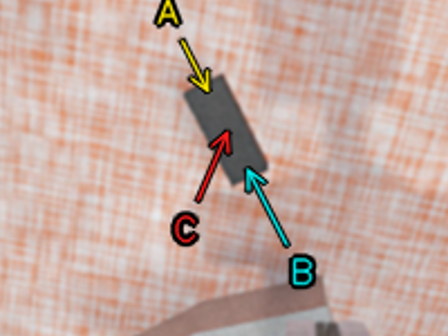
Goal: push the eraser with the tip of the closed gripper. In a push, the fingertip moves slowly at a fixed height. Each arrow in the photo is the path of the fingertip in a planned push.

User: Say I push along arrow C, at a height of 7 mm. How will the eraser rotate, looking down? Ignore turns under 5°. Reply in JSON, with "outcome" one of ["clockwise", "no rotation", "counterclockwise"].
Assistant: {"outcome": "counterclockwise"}
